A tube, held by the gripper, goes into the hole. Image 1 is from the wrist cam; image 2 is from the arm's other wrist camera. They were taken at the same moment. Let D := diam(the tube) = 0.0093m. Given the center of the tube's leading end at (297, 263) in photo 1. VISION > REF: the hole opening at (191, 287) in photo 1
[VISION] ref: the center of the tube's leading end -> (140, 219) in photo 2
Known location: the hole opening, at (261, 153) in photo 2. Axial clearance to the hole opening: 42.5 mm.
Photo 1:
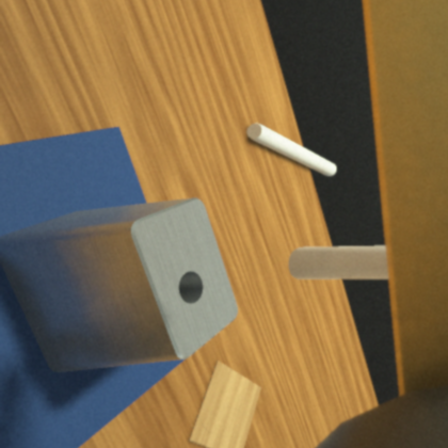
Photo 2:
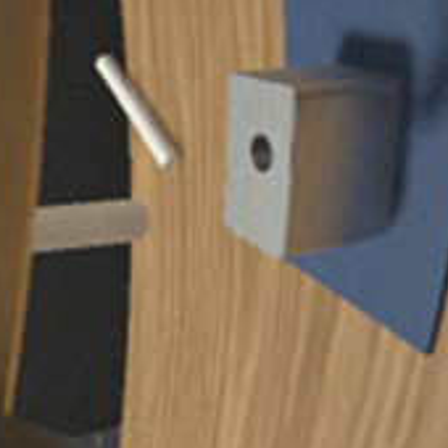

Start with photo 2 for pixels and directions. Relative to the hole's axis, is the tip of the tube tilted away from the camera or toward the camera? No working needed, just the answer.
Away
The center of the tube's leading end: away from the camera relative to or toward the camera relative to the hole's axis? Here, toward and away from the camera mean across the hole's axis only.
Toward
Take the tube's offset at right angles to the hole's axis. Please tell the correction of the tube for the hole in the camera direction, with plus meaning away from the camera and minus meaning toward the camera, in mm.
+8 mm
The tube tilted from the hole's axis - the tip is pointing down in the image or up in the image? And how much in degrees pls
2 degrees down
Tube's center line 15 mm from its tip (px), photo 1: (347, 262)
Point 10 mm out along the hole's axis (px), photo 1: (221, 284)
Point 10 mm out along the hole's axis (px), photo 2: (231, 157)
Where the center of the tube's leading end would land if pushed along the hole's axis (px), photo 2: (284, 196)
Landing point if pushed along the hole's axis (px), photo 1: (154, 278)
